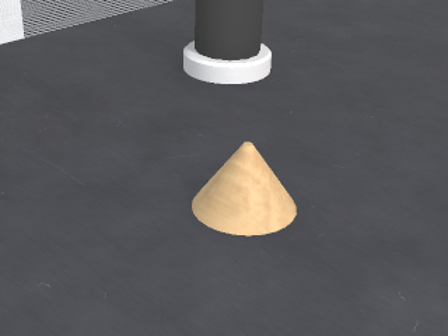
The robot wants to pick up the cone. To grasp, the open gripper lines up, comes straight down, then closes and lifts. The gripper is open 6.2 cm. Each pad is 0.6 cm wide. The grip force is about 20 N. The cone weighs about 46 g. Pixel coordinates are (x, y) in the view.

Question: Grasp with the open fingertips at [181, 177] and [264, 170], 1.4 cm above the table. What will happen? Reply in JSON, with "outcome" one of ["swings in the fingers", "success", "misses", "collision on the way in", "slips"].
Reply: {"outcome": "slips"}
